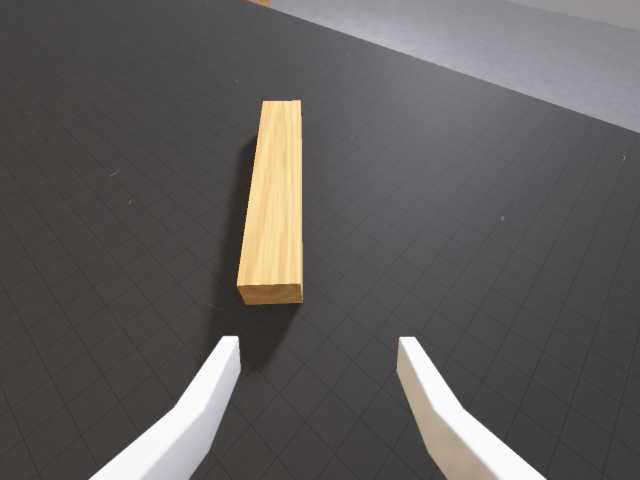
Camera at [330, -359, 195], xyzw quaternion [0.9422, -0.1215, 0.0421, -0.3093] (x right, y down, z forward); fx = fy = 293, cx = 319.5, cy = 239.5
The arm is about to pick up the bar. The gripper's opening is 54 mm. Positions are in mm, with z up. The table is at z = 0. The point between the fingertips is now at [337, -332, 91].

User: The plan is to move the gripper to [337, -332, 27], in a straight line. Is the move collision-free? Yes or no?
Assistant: Yes
